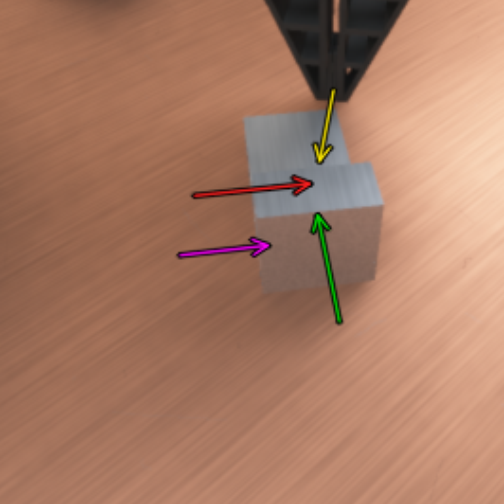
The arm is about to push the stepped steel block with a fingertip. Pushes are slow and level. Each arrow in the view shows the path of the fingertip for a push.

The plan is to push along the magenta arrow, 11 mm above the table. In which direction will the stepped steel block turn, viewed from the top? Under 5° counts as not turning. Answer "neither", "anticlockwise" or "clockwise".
anticlockwise
